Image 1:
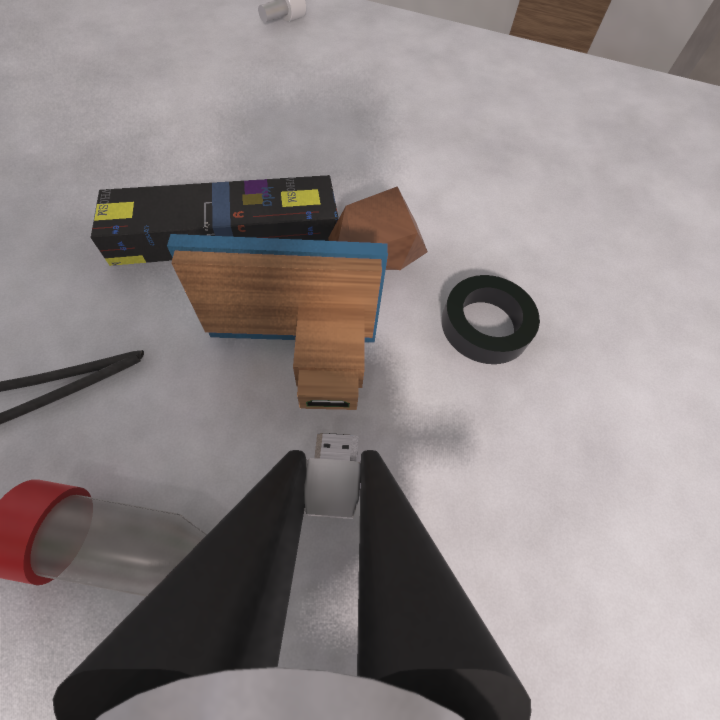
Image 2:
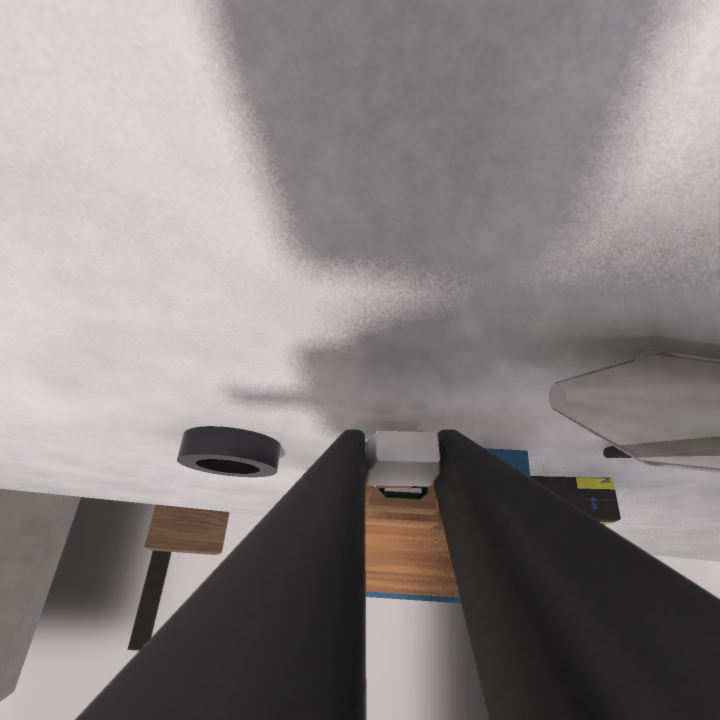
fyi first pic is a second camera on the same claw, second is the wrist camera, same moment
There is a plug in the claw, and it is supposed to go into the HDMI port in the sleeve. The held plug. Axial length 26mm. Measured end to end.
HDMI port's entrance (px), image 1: [327, 403]
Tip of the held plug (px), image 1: [337, 435]
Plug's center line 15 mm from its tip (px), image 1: [333, 480]
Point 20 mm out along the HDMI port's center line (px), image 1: [325, 459]
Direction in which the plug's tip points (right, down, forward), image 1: [0.07, -0.91, 0.40]
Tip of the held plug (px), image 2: [393, 480]
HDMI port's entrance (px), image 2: [403, 489]
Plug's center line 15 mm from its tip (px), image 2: [400, 462]
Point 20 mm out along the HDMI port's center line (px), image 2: [409, 475]
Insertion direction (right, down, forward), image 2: [0.00, 0.45, 0.89]
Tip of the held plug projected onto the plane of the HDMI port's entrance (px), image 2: [390, 487]
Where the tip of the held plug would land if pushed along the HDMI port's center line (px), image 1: [338, 403]
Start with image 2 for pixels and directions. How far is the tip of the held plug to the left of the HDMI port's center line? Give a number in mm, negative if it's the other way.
+4
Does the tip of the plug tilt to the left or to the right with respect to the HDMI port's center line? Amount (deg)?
4 degrees left
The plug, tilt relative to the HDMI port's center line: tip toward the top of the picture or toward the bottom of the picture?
Down
